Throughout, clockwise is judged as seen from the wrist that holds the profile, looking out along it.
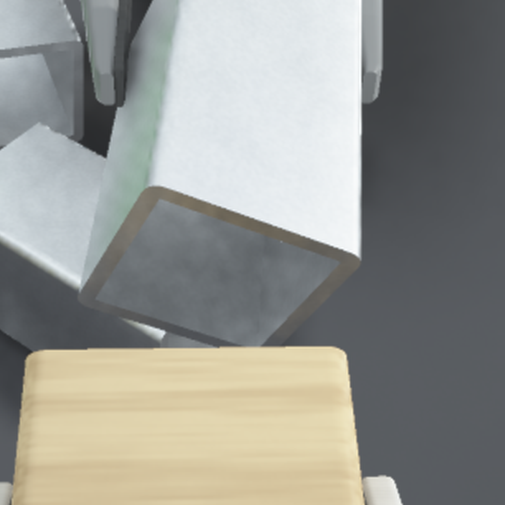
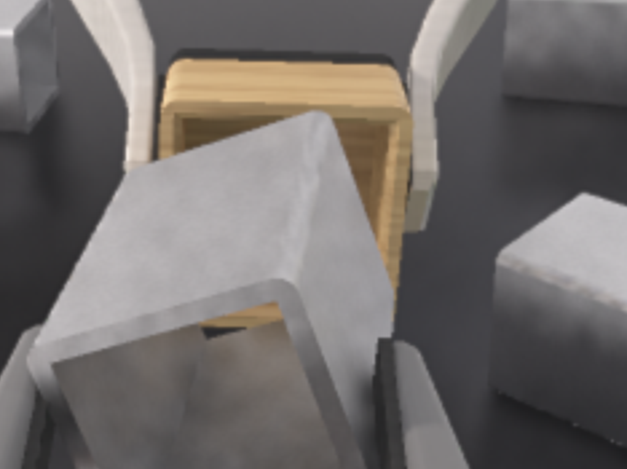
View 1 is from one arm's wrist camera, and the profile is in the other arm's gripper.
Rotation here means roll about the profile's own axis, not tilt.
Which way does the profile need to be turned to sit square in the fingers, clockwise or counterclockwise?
clockwise
